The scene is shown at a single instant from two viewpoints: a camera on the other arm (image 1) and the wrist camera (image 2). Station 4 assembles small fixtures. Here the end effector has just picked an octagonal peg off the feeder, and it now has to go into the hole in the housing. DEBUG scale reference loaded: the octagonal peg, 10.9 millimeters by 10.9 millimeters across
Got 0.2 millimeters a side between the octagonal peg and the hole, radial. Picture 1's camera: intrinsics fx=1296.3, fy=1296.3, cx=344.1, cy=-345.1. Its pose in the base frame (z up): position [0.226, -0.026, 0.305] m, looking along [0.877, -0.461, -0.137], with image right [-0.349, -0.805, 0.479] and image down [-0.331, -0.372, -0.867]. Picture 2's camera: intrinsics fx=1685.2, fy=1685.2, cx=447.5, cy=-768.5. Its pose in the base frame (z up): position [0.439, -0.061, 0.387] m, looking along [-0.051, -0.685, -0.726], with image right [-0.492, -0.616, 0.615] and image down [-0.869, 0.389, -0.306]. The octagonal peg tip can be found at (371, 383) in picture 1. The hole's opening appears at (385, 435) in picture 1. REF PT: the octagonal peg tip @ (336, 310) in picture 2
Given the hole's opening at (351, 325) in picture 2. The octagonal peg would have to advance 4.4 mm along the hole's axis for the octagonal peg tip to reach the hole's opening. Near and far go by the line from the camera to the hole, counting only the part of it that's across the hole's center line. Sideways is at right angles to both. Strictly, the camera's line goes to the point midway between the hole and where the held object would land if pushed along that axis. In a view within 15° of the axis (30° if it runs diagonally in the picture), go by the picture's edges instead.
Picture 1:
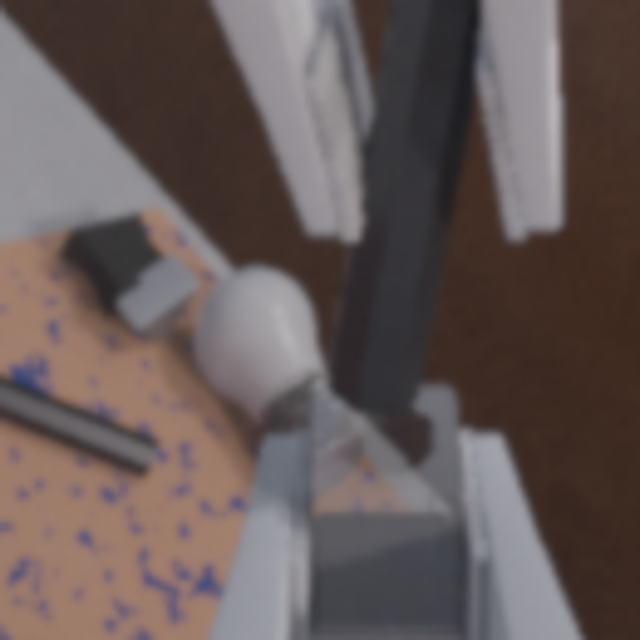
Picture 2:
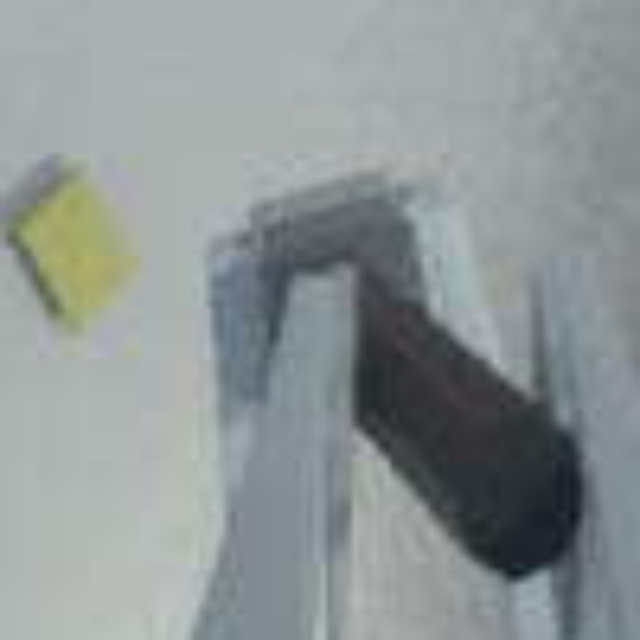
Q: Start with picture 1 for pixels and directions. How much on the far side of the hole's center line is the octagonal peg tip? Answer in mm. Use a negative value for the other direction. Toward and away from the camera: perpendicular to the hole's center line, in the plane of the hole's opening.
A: +3.2

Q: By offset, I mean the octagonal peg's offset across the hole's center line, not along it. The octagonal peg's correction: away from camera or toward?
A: Toward the camera.

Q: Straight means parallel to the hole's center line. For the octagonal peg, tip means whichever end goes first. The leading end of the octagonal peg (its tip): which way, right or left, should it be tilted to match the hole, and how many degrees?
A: Right, 9°

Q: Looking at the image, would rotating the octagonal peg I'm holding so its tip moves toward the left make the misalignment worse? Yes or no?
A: Yes

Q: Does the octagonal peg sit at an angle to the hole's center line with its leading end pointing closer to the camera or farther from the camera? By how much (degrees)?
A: 0 deg
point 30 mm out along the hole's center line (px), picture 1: (386, 200)
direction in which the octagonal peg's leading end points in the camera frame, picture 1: [-0.16, 0.98, 0.13]
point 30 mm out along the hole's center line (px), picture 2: (389, 430)
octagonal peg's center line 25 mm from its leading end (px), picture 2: (406, 380)
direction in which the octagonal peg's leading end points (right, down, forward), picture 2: [-0.33, 0.31, 0.89]
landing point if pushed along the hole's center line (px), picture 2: (332, 298)
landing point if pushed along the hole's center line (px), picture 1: (371, 416)

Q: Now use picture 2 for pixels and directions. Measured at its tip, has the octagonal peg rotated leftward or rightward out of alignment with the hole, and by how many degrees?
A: Leftward, 9°

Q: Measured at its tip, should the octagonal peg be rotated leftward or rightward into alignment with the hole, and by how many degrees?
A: Rightward, 9°

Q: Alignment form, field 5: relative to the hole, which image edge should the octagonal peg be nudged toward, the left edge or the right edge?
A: Right edge
